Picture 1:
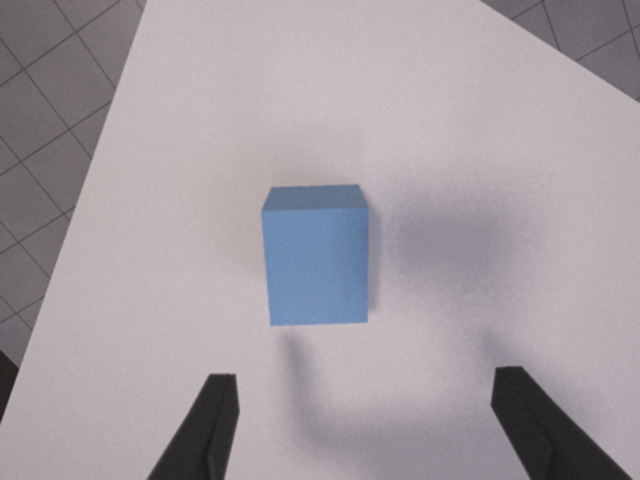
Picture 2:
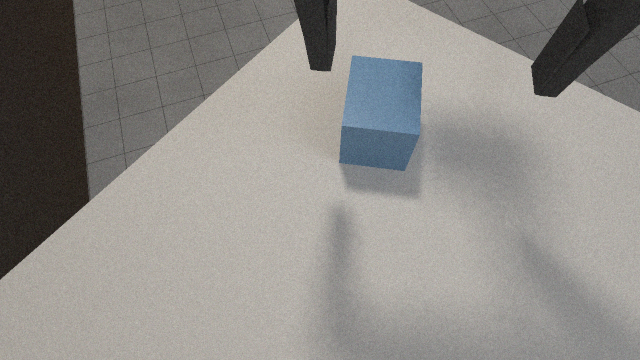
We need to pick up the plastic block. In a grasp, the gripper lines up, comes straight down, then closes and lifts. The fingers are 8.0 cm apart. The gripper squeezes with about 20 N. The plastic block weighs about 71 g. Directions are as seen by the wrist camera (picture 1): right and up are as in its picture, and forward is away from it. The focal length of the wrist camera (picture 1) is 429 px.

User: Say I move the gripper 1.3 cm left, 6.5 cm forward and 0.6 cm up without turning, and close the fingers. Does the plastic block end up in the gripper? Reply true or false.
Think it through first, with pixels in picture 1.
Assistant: Open fingertips: (235, 331) and (407, 326)
Their height above the table: 2.1 cm
Way in: clear.
Between the pads: nothing. They close 0.6 cm to the side of it.
Answer: false
